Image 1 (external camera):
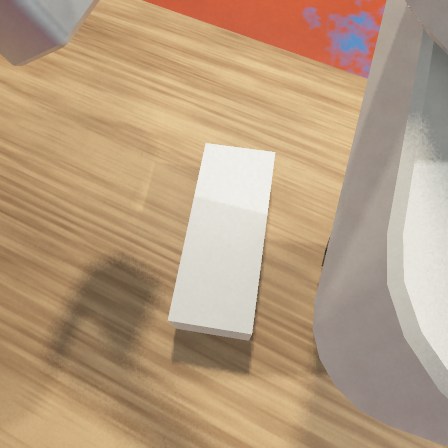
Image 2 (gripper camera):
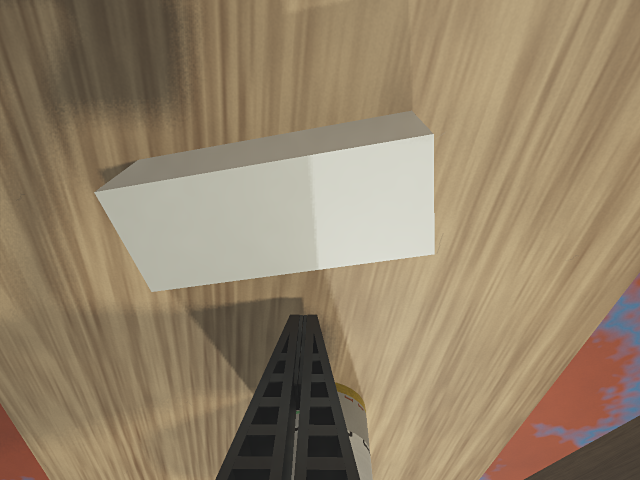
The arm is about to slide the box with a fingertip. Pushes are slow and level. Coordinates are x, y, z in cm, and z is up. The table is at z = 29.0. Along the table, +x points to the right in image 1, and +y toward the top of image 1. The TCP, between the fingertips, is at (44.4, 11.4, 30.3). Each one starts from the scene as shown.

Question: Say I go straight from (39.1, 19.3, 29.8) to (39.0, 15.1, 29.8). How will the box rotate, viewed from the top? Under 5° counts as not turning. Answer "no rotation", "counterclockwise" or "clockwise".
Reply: no rotation

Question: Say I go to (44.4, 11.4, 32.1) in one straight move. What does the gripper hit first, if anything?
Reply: Nothing

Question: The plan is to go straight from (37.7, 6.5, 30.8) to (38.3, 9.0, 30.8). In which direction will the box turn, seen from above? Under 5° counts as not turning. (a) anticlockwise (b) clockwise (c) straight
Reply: c

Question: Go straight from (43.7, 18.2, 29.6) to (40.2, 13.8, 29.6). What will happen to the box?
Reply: It slides, and turns counterclockwise by about 20° (seen from above).

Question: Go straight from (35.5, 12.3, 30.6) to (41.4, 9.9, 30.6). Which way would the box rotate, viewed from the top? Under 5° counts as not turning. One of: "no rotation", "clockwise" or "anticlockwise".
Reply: anticlockwise

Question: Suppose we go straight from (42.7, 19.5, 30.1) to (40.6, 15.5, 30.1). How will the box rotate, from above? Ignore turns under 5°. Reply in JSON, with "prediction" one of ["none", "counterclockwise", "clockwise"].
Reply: {"prediction": "none"}

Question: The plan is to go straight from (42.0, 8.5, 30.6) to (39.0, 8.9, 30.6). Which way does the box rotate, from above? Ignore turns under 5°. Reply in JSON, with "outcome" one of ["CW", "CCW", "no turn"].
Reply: {"outcome": "CW"}

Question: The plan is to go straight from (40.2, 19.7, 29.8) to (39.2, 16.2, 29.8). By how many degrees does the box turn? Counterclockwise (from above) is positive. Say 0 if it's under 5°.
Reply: 0
